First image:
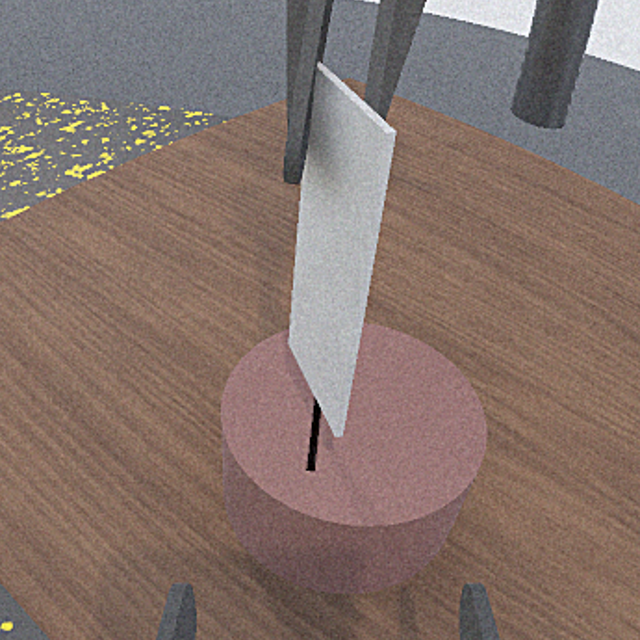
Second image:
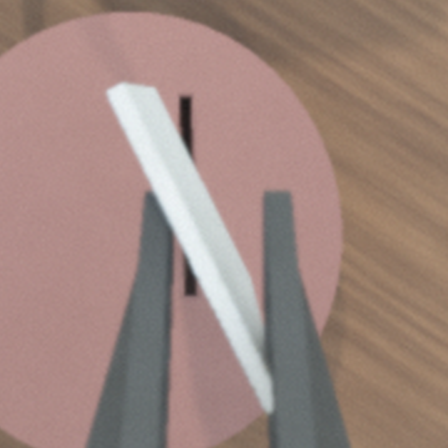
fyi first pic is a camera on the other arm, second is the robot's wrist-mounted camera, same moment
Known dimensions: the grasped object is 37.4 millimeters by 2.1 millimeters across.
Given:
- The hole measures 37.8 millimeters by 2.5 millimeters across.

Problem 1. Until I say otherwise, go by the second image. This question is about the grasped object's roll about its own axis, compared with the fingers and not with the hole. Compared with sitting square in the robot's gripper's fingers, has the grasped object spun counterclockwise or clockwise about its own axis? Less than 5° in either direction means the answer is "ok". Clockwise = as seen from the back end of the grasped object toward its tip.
counterclockwise
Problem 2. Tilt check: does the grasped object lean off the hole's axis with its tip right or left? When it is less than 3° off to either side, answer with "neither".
neither
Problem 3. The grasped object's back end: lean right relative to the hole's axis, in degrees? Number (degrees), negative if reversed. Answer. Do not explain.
0
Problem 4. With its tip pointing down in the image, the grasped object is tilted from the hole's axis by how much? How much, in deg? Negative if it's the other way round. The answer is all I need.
0
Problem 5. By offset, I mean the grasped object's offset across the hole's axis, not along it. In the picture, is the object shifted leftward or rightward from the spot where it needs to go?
It's shifted rightward.
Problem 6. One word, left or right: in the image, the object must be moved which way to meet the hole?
left
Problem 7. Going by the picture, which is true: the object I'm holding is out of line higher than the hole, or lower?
higher
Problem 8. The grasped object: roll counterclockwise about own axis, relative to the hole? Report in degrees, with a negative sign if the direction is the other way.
26
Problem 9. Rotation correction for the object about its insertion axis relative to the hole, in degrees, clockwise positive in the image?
+26
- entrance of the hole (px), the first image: [316, 420]
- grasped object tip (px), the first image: [313, 387]
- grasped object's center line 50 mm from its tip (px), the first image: [331, 240]
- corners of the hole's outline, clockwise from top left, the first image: [317, 376], [324, 377], [315, 470], [306, 469]
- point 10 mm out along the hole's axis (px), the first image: [319, 398]
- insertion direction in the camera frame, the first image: [-0.11, 0.69, 0.72]
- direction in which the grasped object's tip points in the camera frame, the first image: [-0.10, 0.69, 0.72]
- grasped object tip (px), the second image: [196, 183]
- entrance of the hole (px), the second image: [187, 194]
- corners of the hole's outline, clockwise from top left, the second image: [178, 95], [191, 95], [196, 296], [183, 296]
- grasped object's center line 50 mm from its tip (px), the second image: [194, 210]
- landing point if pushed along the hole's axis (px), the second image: [197, 176]
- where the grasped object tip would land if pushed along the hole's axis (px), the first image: [308, 427]
